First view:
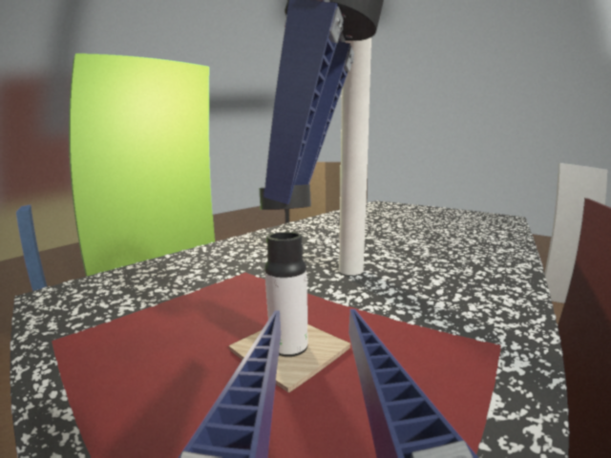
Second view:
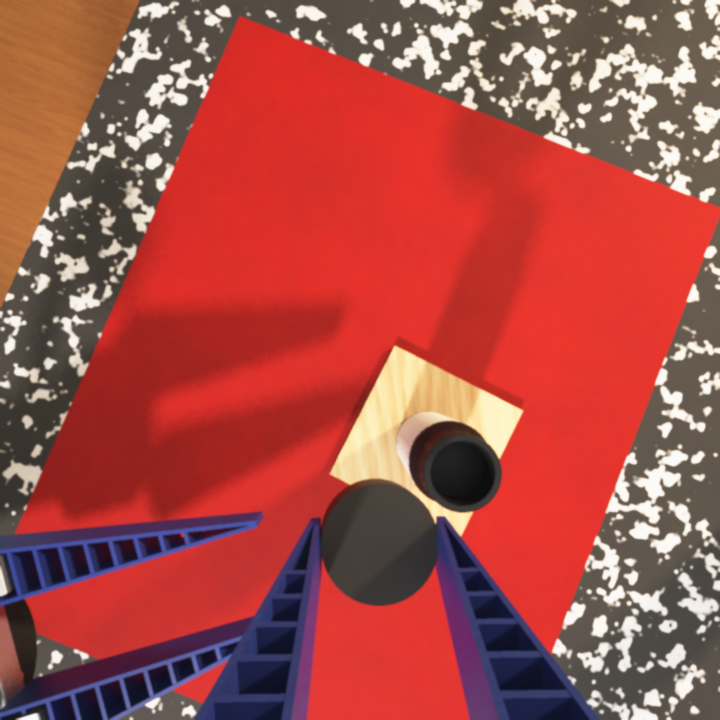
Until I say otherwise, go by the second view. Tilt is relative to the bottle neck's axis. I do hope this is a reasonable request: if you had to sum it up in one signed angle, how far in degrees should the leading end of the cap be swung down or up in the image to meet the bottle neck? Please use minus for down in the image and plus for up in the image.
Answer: +4°

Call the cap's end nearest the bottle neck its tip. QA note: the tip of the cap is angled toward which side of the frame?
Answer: Left

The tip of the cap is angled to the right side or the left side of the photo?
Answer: It is angled to the left side.

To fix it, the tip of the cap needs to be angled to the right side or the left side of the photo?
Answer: It needs to be angled to the right side.

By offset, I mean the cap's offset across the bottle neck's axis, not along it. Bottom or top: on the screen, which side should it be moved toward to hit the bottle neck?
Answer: top

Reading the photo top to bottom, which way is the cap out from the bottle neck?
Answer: Toward the bottom

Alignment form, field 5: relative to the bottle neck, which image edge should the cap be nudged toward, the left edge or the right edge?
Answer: Right edge

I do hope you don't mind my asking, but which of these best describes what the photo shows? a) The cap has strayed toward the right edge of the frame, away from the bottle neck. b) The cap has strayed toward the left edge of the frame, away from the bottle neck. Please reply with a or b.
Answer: b
